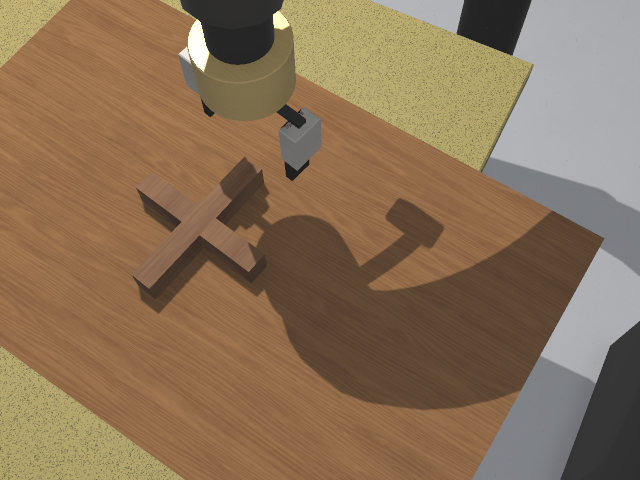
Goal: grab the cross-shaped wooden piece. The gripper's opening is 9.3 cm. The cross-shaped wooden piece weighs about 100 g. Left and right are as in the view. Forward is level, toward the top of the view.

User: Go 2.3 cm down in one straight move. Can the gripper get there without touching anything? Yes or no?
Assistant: Yes
